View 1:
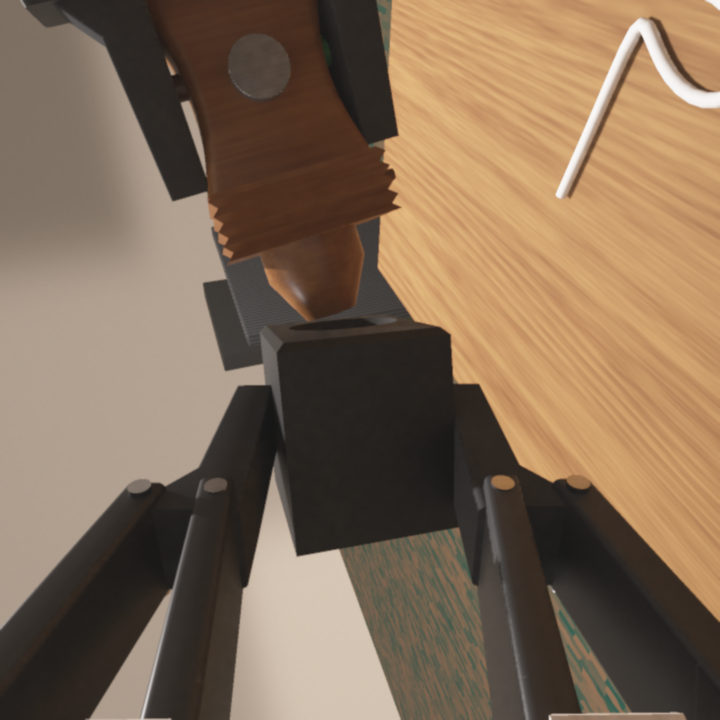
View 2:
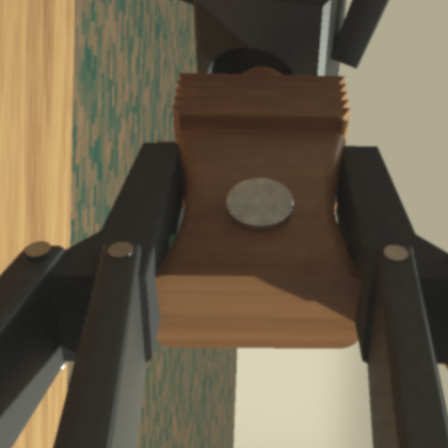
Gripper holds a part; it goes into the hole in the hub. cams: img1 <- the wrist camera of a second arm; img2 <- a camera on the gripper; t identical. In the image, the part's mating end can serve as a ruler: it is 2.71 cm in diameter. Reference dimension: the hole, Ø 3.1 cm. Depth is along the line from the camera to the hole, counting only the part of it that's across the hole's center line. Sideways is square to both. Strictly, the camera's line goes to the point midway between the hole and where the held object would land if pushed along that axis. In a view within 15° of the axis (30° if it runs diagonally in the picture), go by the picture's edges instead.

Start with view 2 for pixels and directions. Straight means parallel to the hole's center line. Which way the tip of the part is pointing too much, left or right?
It points too much to the left.
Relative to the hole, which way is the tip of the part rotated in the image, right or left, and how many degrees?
Left, 13 degrees
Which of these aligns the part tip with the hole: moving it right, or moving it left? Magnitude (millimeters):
Left, 2.2 mm
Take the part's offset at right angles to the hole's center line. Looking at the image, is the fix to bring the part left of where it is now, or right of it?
The fix is to bring it left.
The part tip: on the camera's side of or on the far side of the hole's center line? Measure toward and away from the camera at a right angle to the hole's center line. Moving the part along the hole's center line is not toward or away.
Camera's side
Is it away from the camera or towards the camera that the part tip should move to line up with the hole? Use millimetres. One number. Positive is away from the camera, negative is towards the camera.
5.7
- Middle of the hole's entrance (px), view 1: (342, 323)
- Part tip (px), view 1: (331, 312)
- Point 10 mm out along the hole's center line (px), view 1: (340, 288)
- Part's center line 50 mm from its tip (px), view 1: (272, 131)
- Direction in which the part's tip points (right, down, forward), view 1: [0.30, 0.94, 0.18]
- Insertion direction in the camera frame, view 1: [0.08, 0.99, 0.14]
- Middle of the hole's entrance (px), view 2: (252, 89)
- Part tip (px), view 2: (262, 85)
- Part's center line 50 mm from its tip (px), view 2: (260, 201)
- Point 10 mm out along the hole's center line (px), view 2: (244, 107)
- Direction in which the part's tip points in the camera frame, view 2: [-0.01, -0.60, 0.80]
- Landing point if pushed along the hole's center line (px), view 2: (264, 78)
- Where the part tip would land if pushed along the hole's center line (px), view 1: (332, 326)
